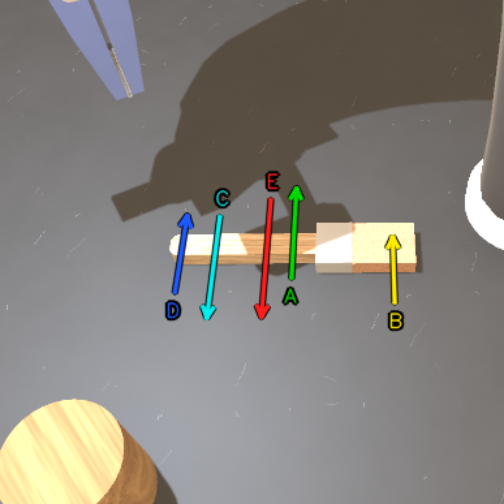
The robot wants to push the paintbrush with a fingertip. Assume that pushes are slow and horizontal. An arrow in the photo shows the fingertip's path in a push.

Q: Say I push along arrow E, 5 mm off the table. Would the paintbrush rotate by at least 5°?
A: Yes.
